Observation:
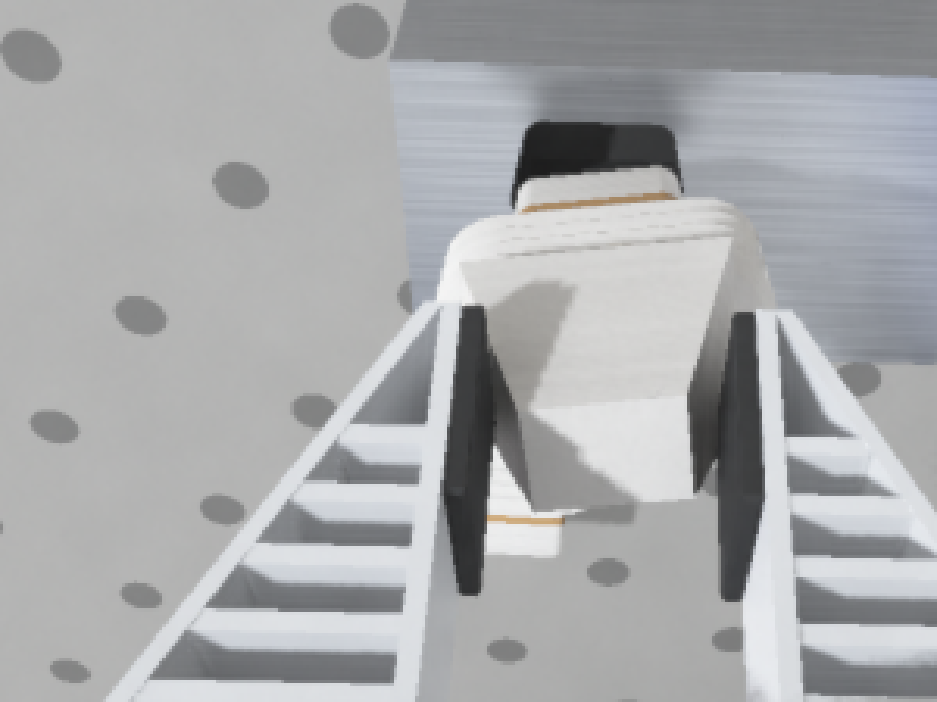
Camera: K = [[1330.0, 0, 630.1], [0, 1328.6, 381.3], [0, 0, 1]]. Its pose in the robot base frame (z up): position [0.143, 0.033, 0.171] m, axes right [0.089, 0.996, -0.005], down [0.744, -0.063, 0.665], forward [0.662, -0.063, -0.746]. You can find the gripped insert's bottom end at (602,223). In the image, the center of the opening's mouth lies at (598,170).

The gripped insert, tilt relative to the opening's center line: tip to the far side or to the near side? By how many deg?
11 degrees to the far side

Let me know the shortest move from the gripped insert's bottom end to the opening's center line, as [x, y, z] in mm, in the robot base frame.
[0.9, -0.8, 0.0]

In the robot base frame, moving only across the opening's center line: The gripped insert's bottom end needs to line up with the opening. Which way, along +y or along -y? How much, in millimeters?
0.8 mm -y

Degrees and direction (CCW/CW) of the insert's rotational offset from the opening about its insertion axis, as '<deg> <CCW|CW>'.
7 CCW

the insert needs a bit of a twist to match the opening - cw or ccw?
cw

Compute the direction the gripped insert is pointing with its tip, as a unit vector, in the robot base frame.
[0.19, -0.05, -0.98]

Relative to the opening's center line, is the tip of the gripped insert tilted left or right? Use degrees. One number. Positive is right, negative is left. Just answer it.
-1

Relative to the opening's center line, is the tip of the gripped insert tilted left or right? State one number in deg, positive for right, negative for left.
-1

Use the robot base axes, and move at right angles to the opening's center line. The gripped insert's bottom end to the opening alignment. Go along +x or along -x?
+x

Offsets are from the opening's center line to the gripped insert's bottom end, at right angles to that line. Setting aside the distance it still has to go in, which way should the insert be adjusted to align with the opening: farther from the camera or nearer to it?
Farther

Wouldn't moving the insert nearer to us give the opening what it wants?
No

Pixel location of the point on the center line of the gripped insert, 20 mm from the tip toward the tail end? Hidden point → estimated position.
(604,301)

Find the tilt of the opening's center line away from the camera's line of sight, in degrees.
33

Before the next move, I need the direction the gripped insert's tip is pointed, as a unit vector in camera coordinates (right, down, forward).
[-0.03, -0.50, 0.86]

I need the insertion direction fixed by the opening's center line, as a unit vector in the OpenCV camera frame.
[0.01, -0.67, 0.75]

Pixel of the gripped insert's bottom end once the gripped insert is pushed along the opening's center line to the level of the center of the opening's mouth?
(604,163)

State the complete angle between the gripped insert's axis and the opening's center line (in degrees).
12
